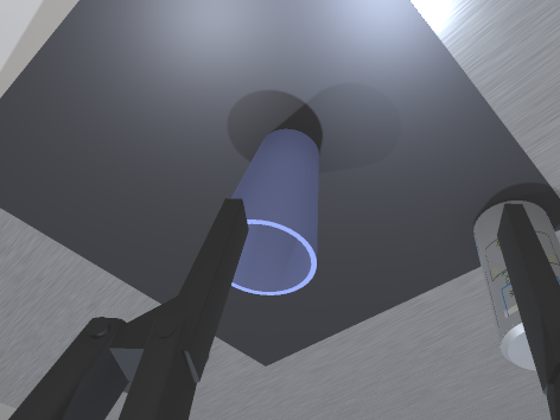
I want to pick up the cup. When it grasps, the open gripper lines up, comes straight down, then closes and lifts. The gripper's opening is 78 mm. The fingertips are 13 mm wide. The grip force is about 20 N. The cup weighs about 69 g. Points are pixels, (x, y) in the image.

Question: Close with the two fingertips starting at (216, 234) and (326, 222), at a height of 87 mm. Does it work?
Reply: Yes.
